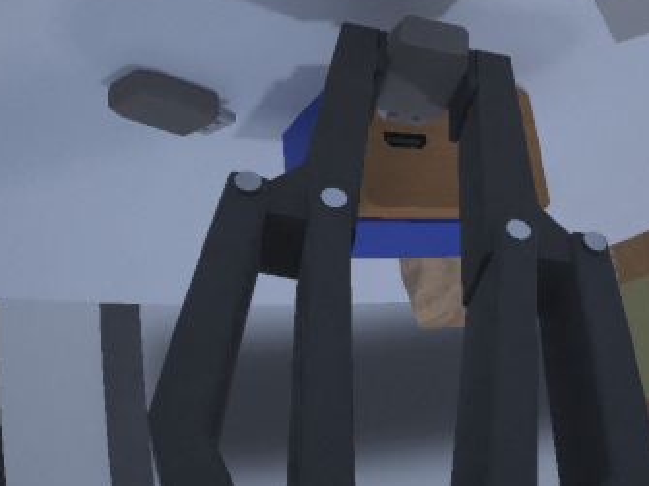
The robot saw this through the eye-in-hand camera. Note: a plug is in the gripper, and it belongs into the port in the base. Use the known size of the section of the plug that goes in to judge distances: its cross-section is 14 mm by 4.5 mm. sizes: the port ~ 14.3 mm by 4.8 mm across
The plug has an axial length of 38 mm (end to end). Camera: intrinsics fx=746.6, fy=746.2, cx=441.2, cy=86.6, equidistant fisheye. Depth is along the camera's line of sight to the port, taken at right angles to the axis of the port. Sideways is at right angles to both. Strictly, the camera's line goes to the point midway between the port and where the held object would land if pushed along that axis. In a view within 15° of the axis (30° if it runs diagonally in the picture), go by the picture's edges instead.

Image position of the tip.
(402, 117)

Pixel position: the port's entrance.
(405, 140)

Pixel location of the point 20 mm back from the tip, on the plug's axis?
(418, 77)

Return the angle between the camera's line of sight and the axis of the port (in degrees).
36

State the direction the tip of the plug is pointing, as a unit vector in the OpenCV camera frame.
[-0.23, 0.51, 0.83]

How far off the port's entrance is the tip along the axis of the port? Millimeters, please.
14.3 mm

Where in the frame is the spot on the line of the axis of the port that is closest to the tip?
(430, 121)

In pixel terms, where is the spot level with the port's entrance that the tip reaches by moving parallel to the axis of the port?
(379, 136)

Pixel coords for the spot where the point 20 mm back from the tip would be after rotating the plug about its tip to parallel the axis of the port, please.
(440, 85)

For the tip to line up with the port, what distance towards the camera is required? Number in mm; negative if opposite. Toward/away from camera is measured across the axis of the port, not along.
-6.6

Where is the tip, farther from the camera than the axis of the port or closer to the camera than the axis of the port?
closer

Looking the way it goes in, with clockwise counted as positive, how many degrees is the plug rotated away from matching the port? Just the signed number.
+16

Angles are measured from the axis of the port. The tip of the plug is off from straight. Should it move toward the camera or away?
toward

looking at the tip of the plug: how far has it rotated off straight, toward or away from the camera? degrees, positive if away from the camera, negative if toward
+10°

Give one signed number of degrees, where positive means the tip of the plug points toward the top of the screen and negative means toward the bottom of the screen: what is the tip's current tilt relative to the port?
-14

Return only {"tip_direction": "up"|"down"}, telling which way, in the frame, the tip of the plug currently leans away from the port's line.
{"tip_direction": "down"}

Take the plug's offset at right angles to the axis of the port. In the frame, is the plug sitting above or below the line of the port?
Above

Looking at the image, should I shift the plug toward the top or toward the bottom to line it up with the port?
Shift it toward the bottom of the image.
